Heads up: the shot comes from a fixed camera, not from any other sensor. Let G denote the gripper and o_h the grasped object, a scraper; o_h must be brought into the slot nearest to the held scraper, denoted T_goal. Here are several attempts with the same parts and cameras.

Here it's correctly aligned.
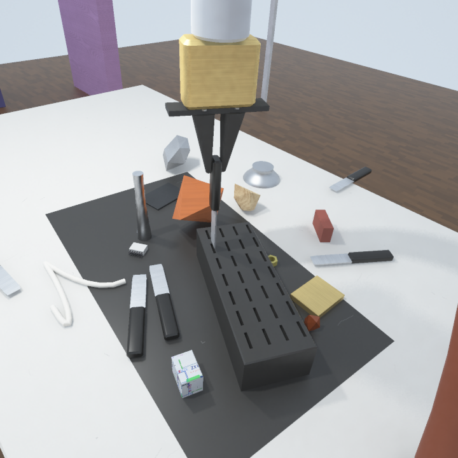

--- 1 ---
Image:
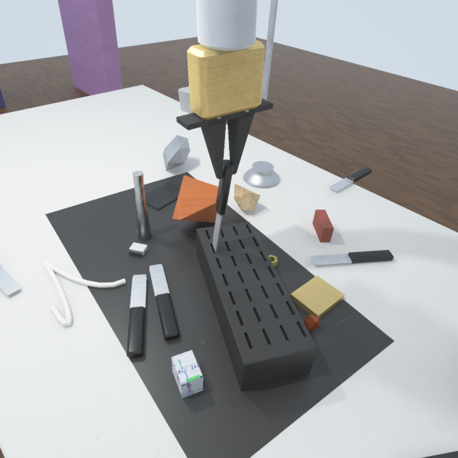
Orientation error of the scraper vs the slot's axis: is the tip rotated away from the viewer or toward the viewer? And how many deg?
1 degree toward

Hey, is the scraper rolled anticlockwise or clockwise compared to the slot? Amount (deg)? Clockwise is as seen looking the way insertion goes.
1 degree clockwise
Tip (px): [214, 248]
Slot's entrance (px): [213, 248]

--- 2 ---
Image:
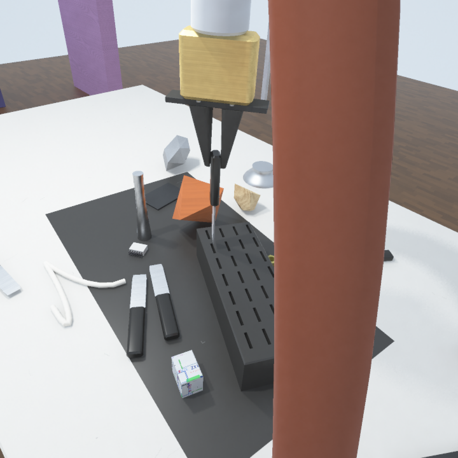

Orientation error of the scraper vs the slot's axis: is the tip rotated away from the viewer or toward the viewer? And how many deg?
0 degrees

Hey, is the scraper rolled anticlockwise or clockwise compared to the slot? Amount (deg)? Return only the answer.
9 degrees clockwise
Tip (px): [212, 239]
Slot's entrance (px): [213, 248]

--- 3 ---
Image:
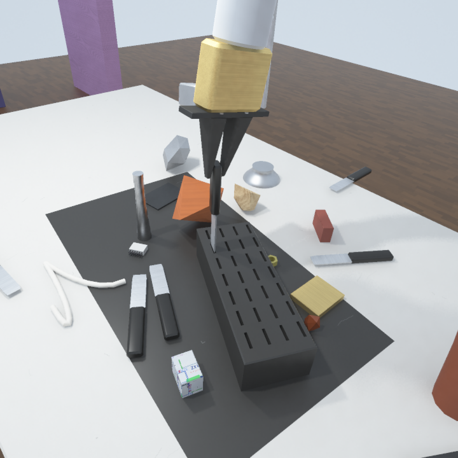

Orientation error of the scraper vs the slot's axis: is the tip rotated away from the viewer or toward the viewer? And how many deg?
0 degrees

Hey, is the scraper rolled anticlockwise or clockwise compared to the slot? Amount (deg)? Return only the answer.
0 degrees
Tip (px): [213, 248]
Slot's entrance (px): [213, 248]
